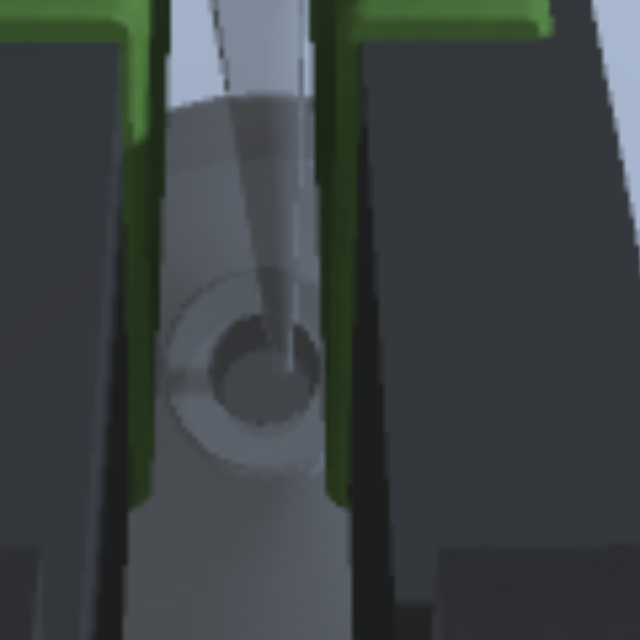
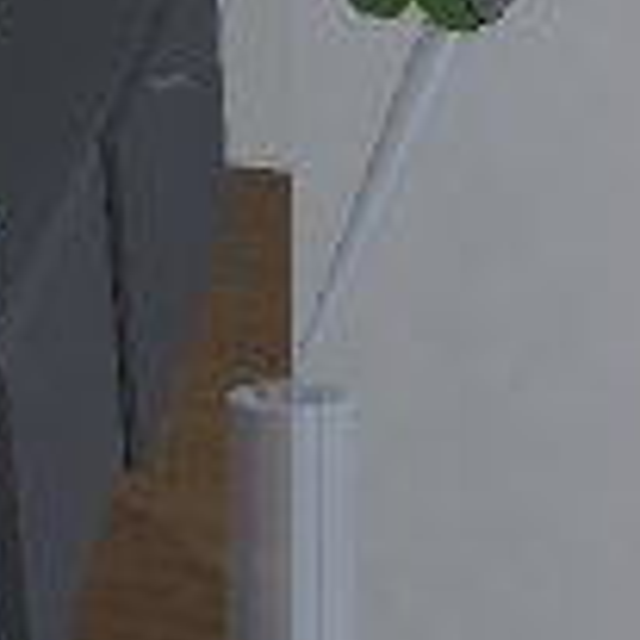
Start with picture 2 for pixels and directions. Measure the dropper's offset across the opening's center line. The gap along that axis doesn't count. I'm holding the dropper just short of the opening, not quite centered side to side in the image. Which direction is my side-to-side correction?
Leftward.
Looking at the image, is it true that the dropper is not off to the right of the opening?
No
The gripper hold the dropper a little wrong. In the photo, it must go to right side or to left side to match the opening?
Left side
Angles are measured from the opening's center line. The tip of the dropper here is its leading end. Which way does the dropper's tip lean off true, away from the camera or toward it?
Toward
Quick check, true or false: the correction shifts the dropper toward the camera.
False
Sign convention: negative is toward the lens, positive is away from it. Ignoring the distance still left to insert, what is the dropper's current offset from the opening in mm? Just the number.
-1.0
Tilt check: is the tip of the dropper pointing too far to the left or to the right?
left
